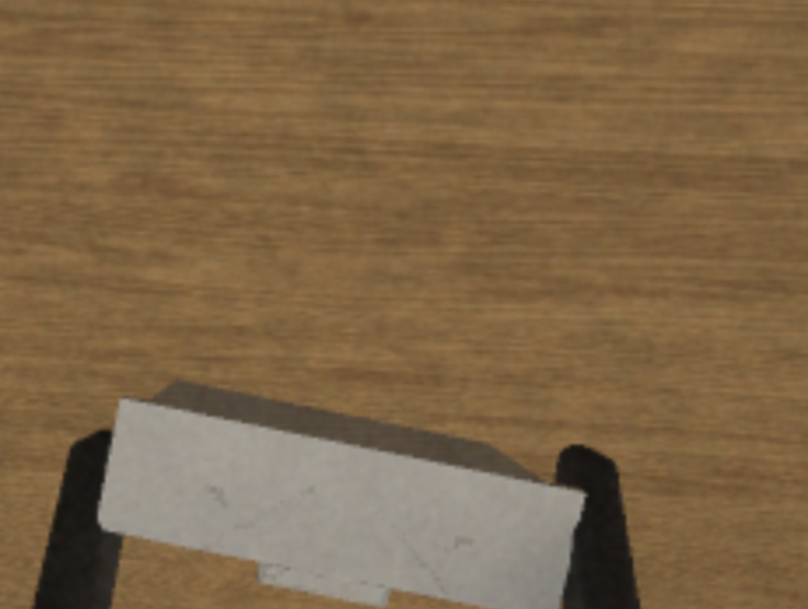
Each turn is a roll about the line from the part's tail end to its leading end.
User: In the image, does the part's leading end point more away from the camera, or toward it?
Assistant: Away
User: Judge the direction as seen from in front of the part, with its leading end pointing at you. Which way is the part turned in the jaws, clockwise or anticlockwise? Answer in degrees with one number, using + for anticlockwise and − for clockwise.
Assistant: +10
